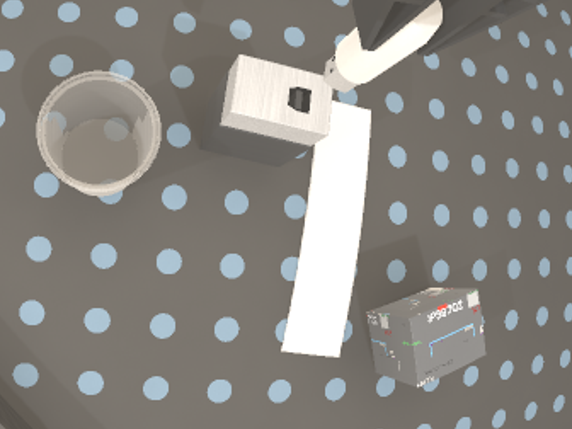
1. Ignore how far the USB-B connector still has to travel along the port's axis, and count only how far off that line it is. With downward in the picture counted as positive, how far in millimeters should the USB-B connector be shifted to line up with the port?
-2.6 mm
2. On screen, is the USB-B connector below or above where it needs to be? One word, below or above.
below
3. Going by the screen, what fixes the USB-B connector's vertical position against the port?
Bring it higher
